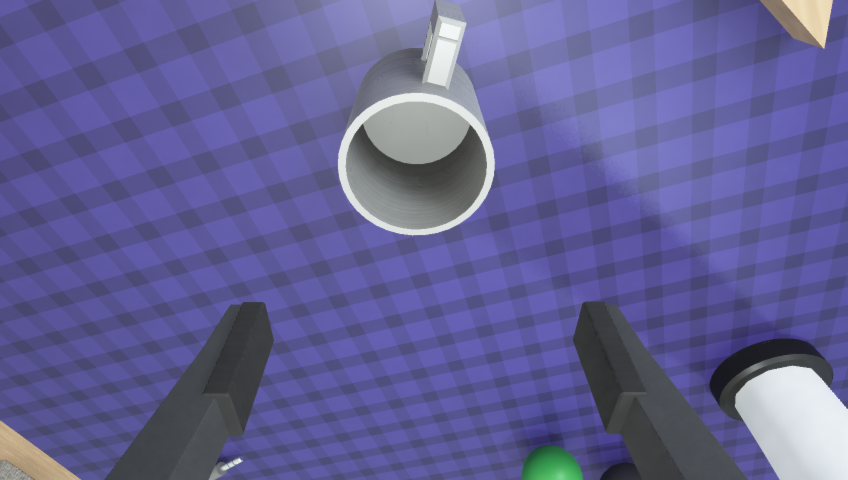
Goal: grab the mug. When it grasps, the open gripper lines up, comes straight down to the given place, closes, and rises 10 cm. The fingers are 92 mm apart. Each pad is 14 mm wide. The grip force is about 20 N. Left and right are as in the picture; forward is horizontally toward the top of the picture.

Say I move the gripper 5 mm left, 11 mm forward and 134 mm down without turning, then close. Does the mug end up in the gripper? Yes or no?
Yes

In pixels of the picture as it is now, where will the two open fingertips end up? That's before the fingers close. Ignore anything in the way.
(323, 120) and (501, 121)

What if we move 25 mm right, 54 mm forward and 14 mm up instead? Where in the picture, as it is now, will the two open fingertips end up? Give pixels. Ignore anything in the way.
(327, 181) and (758, 182)

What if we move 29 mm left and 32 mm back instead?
(201, 391) and (474, 390)

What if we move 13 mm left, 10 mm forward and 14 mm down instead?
(234, 266) and (529, 266)

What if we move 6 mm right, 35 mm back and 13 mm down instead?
(313, 365) and (565, 365)

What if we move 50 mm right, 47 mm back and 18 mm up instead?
(438, 463) and (719, 461)

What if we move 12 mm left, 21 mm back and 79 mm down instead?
(296, 232) and (495, 233)

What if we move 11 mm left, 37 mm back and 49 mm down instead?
(289, 303) and (505, 303)

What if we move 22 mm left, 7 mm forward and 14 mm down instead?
(208, 275) and (501, 275)
